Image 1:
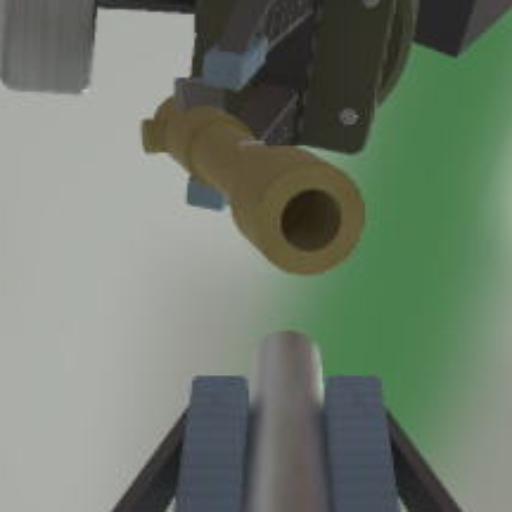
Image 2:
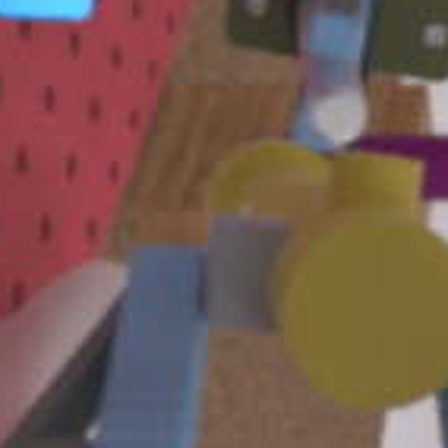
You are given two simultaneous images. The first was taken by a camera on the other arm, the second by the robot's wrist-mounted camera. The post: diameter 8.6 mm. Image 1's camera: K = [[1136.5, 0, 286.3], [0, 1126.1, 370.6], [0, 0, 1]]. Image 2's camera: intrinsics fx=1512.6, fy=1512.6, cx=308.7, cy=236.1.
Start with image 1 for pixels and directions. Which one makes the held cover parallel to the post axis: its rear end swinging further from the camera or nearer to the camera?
Nearer
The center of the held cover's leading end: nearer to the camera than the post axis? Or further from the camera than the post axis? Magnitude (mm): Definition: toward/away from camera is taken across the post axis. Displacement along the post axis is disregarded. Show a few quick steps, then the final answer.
Image 1: leading end at [311, 220], post at [286, 358]
Image 2: leading end at [270, 203], post at [337, 117]
Let g be the gap along the axis, d the offset away from image 1's camera, and s the offset to the right in image 1
s ≈ 3.9 mm
In image 1 it looks 20.2 mm out along the axis: 0.39 g - 0.92 d + 0.03 s = 20.2
In image 2 it looks 9.5 mm out along the axis: 0.32 g + 0.33 d + 0.89 s = 9.5
Solving: g = 28.8 mm, d = -9.6 mm
=> 9.6 mm nearer
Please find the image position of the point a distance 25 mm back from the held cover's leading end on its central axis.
[264, 185]
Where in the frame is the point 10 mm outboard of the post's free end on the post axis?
[286, 329]
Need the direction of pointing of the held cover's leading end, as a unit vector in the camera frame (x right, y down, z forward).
[0.29, 0.35, -0.89]
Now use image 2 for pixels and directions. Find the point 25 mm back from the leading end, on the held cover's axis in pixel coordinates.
[290, 223]
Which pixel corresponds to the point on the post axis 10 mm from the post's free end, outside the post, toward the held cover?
[341, 139]
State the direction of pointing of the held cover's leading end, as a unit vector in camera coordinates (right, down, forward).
[-0.11, -0.11, 0.99]
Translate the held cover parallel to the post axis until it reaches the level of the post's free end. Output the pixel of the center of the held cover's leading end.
[268, 131]
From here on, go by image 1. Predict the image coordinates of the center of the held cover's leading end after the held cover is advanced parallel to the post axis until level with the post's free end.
[315, 287]
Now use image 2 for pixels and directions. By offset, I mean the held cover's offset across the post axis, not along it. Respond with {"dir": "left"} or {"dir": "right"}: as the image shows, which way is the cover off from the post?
{"dir": "left"}
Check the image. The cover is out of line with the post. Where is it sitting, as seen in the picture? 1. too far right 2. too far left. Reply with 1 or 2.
2
